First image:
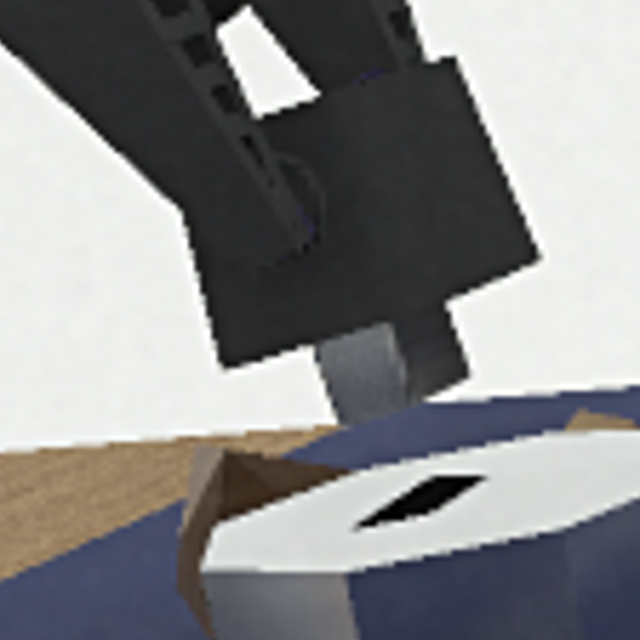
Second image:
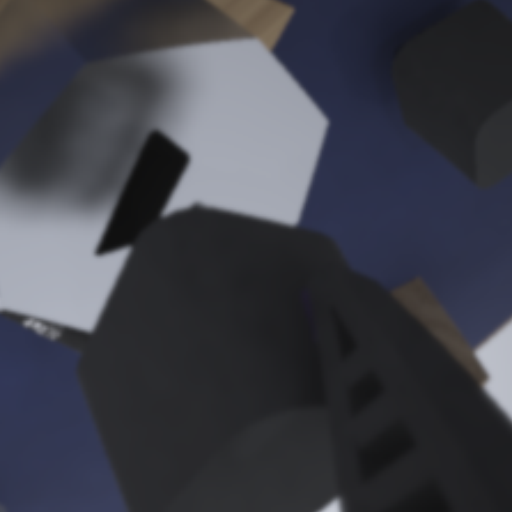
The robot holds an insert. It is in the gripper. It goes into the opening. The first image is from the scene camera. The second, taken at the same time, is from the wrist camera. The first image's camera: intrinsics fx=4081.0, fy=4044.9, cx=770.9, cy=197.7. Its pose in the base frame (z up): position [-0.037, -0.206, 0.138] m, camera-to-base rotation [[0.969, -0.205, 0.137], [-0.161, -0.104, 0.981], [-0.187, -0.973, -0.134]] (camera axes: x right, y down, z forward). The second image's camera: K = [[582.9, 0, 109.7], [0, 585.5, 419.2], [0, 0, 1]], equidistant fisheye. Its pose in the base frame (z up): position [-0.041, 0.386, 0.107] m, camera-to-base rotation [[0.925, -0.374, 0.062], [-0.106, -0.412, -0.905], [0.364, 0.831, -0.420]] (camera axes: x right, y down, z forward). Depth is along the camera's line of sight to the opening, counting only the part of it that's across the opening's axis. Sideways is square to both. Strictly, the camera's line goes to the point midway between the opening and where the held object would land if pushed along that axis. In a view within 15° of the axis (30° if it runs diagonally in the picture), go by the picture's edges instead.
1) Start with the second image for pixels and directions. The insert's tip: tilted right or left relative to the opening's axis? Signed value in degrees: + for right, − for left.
+4
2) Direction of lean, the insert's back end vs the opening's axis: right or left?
Left
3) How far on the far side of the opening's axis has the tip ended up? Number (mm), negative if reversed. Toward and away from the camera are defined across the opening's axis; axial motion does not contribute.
+4.1
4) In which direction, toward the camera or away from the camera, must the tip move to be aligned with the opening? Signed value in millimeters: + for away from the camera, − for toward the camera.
-4.1
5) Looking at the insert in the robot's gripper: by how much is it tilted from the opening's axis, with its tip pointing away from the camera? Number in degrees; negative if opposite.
+8
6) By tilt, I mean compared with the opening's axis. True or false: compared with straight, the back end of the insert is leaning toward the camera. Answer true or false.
true
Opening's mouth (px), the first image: (425, 498)
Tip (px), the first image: (413, 400)
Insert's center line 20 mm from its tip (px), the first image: (363, 254)
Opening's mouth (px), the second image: (145, 198)
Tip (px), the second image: (184, 266)
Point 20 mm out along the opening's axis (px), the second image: (197, 280)
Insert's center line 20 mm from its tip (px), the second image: (227, 360)
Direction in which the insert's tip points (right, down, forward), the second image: [-0.24, -0.82, 0.52]
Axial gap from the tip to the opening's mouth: 13.6 mm
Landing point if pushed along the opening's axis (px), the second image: (150, 213)
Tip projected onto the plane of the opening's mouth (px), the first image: (434, 502)
